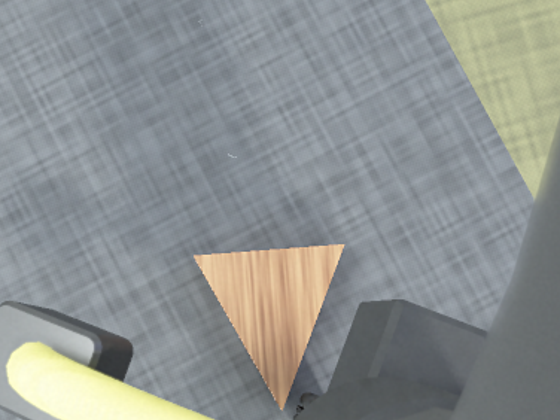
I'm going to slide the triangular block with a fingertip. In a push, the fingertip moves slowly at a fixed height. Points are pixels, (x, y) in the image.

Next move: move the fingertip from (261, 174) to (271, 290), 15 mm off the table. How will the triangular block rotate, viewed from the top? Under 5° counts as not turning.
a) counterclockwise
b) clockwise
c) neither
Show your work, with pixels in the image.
In the image, it goes mostly down.
The center of mass is at (271, 303).
The push's line passes through the center of mass.
Pushing down, through the center of mass, slides it with almost no turn.
Answer: c
